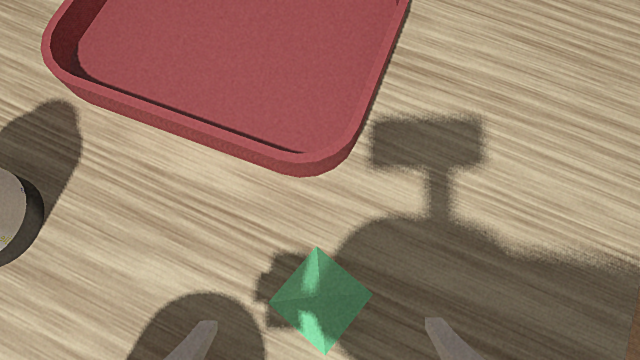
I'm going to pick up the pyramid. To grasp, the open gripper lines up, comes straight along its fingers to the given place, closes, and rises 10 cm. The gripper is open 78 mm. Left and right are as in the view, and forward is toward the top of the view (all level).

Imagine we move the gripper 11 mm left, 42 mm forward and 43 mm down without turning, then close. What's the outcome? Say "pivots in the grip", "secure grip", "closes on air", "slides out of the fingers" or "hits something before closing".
closes on air

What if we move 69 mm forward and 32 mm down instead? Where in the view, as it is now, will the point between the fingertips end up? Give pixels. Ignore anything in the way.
(321, 177)

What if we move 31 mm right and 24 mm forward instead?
(398, 259)

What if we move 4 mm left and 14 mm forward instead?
(310, 284)

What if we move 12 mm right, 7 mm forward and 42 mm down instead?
(346, 307)

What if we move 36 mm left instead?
(224, 323)
